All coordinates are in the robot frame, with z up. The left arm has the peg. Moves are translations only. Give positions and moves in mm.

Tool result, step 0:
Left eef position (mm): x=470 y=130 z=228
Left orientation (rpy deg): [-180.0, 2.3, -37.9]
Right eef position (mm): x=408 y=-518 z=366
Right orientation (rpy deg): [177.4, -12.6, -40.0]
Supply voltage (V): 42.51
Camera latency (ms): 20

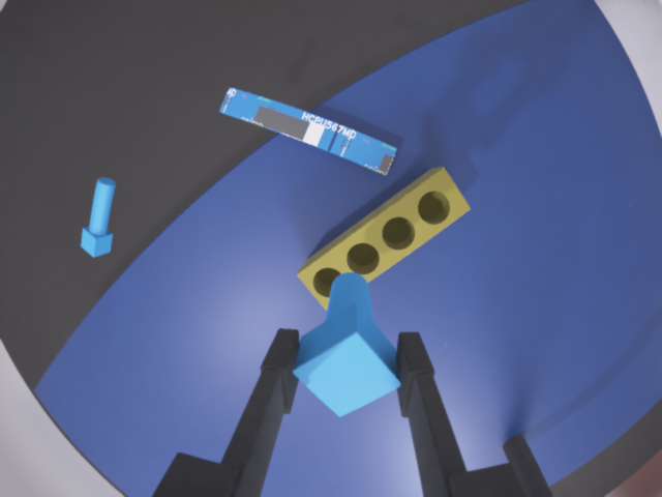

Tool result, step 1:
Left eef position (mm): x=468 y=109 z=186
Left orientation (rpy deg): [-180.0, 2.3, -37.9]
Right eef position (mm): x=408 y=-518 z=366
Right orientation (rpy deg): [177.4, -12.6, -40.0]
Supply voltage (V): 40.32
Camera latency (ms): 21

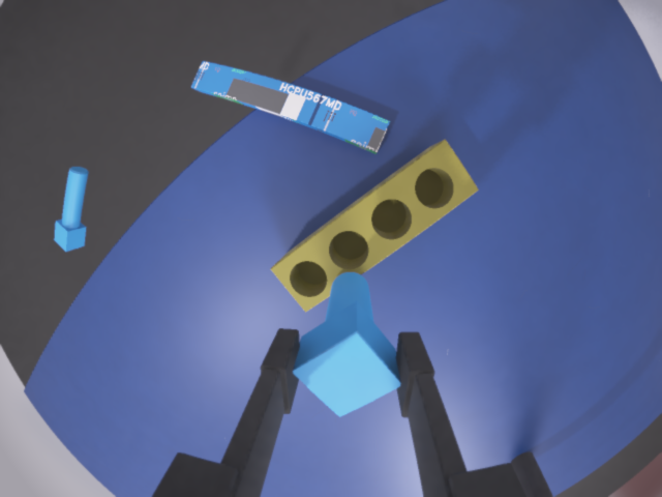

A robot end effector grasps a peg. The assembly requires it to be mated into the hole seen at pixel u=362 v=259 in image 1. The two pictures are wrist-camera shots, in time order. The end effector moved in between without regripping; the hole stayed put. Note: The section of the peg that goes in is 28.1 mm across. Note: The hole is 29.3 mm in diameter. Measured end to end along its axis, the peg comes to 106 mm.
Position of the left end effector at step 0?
x=470 y=130 z=228
